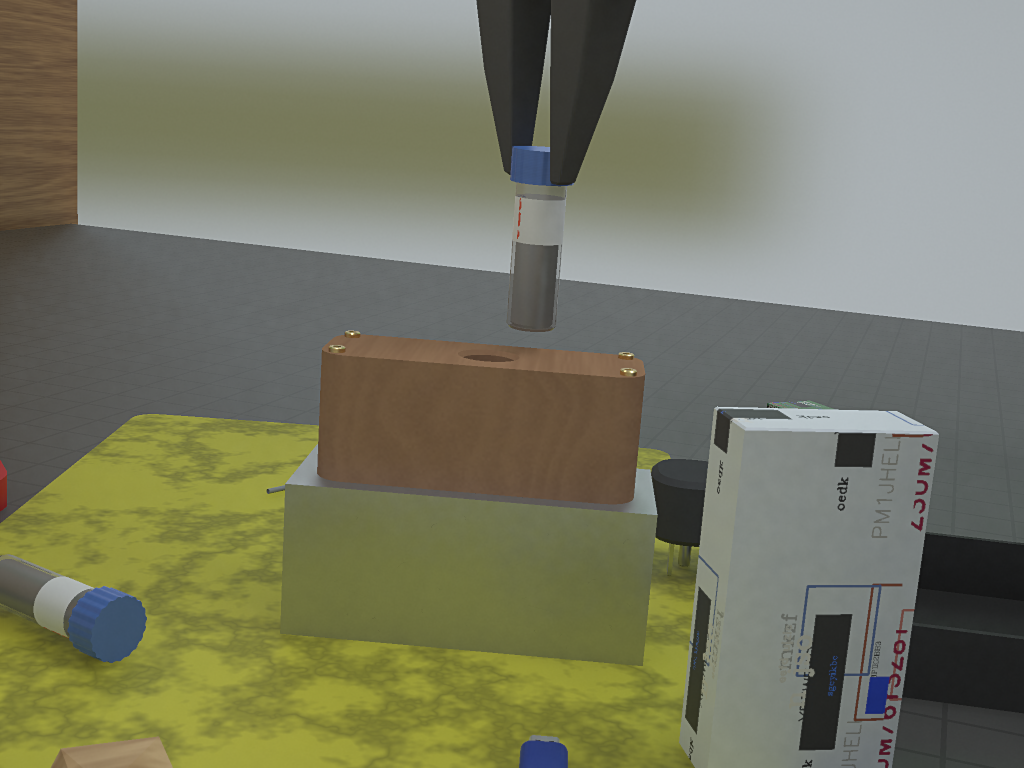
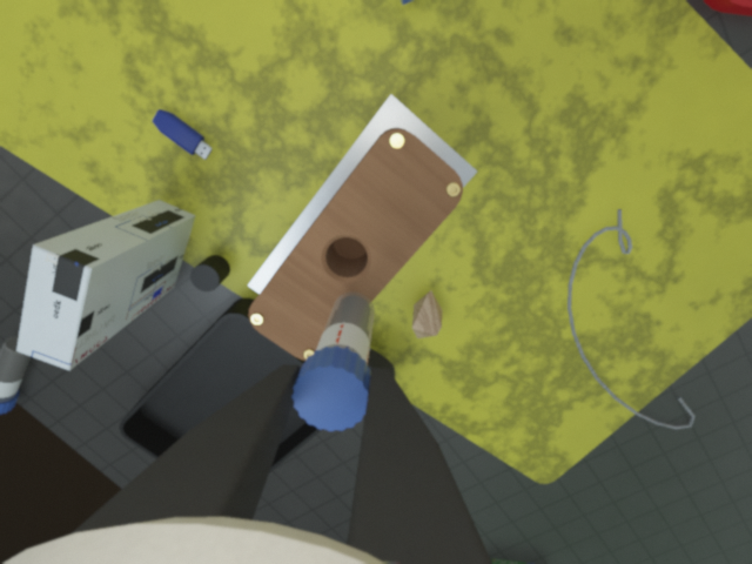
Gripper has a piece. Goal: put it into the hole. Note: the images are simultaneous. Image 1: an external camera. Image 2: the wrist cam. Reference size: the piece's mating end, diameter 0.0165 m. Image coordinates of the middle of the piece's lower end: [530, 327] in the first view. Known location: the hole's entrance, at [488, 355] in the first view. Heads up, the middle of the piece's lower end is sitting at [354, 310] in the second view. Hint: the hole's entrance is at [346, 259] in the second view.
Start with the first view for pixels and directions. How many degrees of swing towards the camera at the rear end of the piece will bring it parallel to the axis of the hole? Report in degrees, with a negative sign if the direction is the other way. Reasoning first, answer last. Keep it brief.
If it were straight, the piece would be seen about 80° from end-on
It's seen about 78° from end-on
Its rear end leans 80 - 78 = 2° towards the camera, so its tip points away from the camera
So: -2

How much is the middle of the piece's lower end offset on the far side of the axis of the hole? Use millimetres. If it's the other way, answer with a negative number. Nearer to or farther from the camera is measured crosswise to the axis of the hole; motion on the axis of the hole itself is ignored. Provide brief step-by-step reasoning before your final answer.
The first view: tip at [530, 327], hole at [488, 355]
The second view: tip at [354, 310], hole at [346, 259]
Let g be the gap along the axis, d the offset away from the first view's camera, and s the offset to the right in the first view
s ≈ 13.2 mm
In the first view it looks 10.4 mm out along the axis: 0.98 g + 0.19 d = 10.4
In the second view it looks 8.5 mm across the axis (right is positive): 0.94 d - 0.34 s = 8.5
Solving: g = 7.9 mm, d = 13.8 mm
So: 13.8

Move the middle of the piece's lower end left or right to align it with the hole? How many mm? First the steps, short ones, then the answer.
Tip at [530, 327], hole at [488, 355]
Gap along the axis ≈ 7.9 mm
Pushed straight in, it lands at [529, 350]
Its miss has a component of 40.2 px right
Scale that way ≈ 3.05 px/mm
Offset = 40.2 / 3.05 = 13.2 mm
So: 13.2 mm left

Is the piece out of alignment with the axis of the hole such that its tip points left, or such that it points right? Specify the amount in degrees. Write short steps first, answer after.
Tip at [530, 327]
50 mm back along its center line: [542, 175]
If it were straight, that would be at [542, 175]
The difference has a component of 0.2 px right
At about 3.09 px/mm, that's 0.2 / 3.09 = 0.1 mm
Its rear end leans asin(0.1 / 50) = 0° that way
So: 0°
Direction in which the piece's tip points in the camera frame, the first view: [-0.07, 0.97, 0.25]
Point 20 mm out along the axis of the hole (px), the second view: [341, 276]
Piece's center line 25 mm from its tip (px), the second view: [346, 339]
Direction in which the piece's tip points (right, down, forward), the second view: [0.06, -0.34, 0.94]
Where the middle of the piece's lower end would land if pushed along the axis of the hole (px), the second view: [355, 301]
